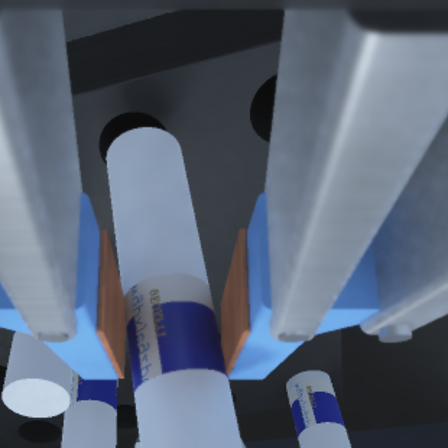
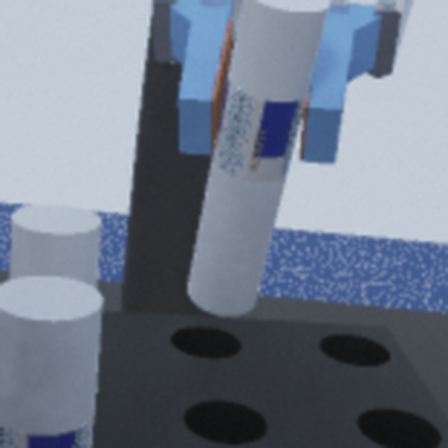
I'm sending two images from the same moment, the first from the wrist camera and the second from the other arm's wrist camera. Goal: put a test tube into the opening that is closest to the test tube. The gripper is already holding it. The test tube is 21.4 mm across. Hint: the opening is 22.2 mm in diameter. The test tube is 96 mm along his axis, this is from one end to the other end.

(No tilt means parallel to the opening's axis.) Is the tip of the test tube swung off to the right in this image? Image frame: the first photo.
No.
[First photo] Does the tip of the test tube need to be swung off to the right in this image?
Yes.
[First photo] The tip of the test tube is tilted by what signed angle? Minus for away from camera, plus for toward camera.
+15°
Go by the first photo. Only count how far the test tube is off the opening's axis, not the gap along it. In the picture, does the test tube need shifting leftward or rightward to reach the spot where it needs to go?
It needs shifting leftward.
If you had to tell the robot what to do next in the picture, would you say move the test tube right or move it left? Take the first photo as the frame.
I'd say move it left.
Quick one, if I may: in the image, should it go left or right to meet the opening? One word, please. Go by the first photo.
left
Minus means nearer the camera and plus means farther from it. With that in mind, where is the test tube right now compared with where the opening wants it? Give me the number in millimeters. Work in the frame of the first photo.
-5 mm
